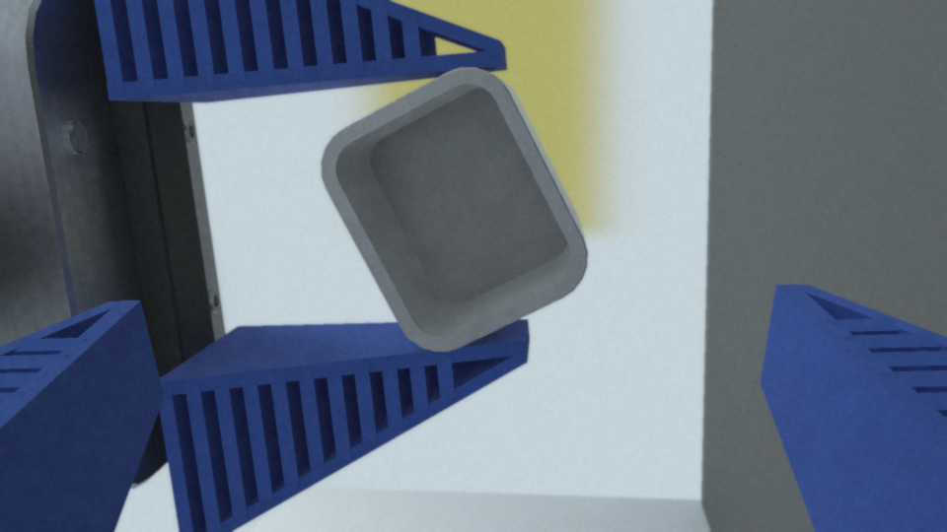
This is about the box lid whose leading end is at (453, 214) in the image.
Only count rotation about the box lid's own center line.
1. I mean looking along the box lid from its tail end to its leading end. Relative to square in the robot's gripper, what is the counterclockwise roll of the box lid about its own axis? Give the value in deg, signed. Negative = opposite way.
-22
